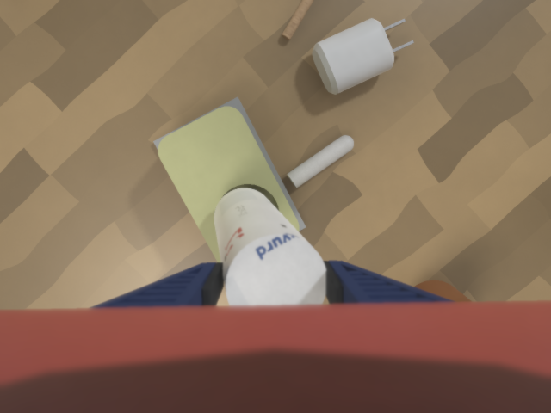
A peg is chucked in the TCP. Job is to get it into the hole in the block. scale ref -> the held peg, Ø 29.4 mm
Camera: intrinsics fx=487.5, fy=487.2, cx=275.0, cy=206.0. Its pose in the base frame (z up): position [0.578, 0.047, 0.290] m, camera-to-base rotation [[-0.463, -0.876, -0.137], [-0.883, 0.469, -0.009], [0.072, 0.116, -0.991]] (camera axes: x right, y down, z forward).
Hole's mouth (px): (247, 215)
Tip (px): (244, 217)
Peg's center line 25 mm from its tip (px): (249, 228)
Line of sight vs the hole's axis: 8°
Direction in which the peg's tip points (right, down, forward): [-0.15, -0.16, 0.97]
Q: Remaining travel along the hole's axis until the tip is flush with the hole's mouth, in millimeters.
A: Can't tell exactly from nearly end-on: about 6 to 32 mm. A side view would help.
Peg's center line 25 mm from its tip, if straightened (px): (244, 225)
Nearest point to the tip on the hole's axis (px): (248, 219)
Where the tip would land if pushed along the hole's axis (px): (244, 214)
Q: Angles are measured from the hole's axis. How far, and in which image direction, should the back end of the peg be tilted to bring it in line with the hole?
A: 5° to the left
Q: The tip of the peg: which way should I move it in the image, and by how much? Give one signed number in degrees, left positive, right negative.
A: -5°
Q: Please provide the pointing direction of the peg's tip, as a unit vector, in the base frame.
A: [0.08, 0.05, -1.00]
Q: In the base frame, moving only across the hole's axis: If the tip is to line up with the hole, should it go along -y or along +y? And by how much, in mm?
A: -y, 1.4 mm
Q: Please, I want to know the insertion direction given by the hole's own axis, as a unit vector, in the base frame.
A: [0.00, 0.00, -1.00]
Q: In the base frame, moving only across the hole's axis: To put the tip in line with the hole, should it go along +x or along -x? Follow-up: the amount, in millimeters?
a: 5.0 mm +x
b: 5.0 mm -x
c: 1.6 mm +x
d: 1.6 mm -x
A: d
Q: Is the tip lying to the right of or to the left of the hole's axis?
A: Left
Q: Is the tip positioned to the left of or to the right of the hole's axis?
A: Left
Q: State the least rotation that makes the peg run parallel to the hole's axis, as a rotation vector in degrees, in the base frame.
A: [-3, 5, 0]
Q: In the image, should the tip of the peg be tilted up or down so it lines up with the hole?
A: down
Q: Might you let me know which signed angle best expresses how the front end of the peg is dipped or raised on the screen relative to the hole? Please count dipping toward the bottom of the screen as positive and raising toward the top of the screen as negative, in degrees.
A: -3°
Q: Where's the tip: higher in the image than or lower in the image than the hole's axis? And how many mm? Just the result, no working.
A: Higher, 0.8 mm
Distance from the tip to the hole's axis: 2.2 mm
